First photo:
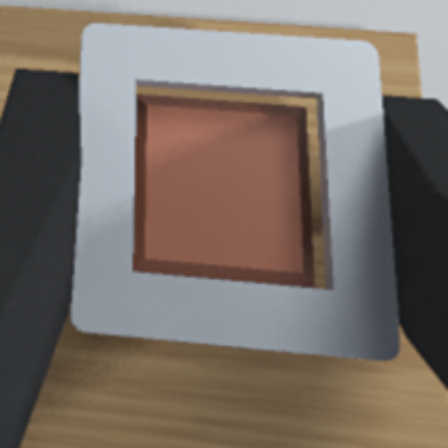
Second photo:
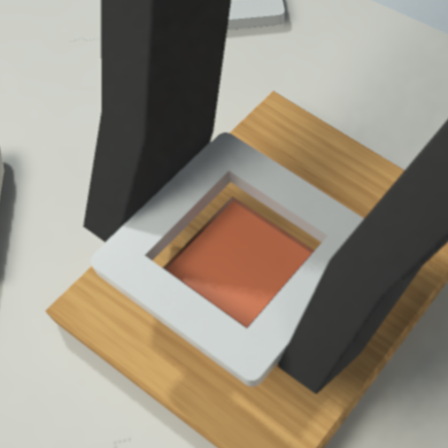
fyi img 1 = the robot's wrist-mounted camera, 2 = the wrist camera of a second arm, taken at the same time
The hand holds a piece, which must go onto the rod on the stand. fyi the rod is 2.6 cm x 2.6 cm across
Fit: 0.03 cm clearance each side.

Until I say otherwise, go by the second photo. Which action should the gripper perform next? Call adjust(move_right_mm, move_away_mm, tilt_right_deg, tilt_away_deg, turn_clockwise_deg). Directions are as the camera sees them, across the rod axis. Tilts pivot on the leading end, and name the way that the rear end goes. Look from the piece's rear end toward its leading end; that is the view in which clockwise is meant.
adjust(-0.1, 0.0, 0, 0, 0)
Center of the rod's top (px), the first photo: (222, 185)
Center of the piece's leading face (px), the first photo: (225, 183)
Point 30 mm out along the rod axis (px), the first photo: (266, 151)
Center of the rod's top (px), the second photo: (239, 261)
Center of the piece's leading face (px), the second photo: (238, 255)
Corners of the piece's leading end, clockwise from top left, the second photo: (92, 271), (225, 141), (379, 240), (254, 391)
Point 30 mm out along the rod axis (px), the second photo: (225, 172)
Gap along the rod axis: 2 mm
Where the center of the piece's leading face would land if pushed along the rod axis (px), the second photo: (239, 261)
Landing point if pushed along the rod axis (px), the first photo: (222, 186)
